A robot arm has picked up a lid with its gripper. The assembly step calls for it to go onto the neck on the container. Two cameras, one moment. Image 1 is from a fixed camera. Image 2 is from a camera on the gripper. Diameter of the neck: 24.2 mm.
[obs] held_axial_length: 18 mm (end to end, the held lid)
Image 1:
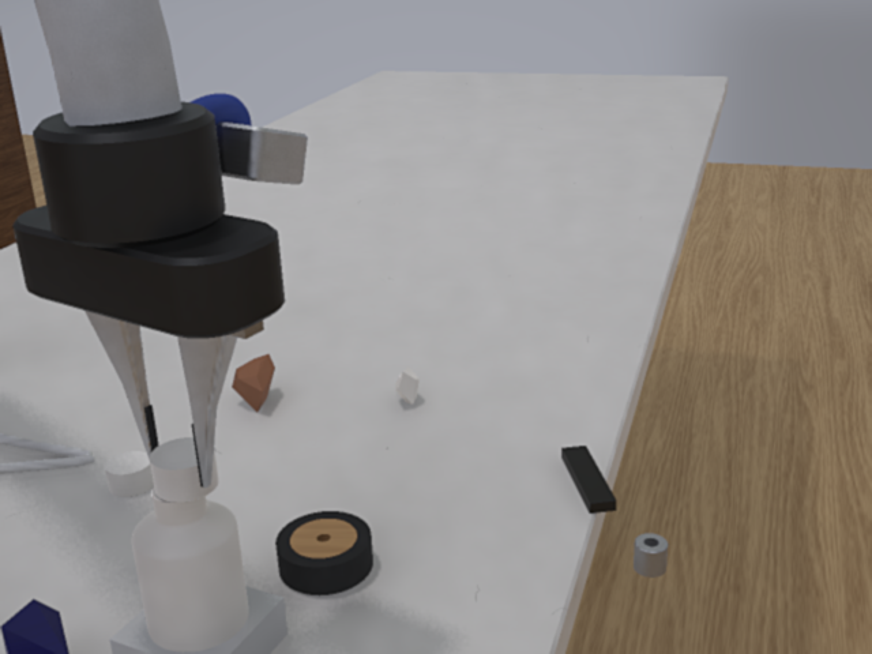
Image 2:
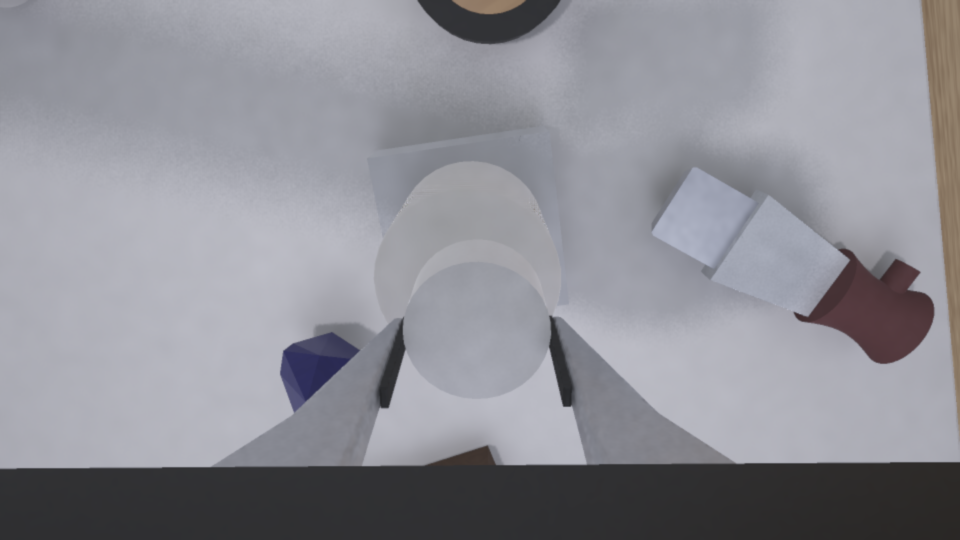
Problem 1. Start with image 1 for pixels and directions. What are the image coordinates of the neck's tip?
(177, 487)
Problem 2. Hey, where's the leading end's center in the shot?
(187, 485)
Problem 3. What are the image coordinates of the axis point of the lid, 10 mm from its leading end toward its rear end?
(184, 467)
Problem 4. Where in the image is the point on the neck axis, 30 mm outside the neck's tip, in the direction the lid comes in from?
(168, 432)
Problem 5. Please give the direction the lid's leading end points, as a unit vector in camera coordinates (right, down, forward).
[0.04, 0.92, 0.40]
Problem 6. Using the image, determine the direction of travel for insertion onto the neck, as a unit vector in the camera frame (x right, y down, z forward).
[0.04, 0.92, 0.40]
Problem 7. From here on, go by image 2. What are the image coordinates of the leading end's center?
(477, 302)
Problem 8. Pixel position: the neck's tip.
(464, 314)
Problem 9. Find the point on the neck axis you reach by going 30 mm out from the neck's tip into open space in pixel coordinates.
(459, 374)
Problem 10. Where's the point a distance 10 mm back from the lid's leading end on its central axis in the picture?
(477, 318)
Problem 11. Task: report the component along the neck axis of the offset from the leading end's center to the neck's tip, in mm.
1
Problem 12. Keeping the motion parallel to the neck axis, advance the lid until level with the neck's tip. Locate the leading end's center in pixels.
(477, 301)
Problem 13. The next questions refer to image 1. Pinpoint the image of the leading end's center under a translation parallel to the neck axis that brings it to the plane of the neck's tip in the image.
(187, 486)
